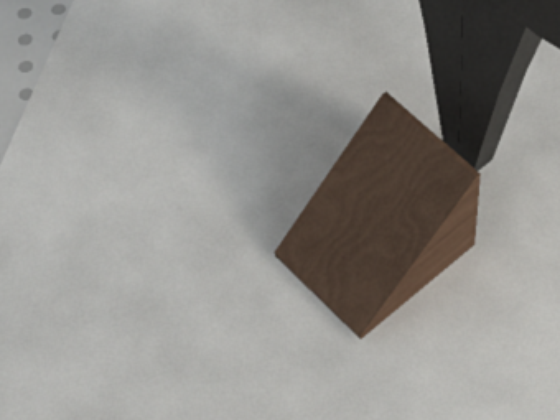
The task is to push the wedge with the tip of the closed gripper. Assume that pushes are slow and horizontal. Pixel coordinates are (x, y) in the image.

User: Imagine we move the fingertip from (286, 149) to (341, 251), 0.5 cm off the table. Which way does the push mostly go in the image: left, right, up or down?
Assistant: down

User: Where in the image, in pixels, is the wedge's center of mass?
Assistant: (391, 213)

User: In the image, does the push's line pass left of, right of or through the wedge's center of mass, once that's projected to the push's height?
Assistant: Left of it

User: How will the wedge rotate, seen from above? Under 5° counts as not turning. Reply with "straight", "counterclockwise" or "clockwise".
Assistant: counterclockwise
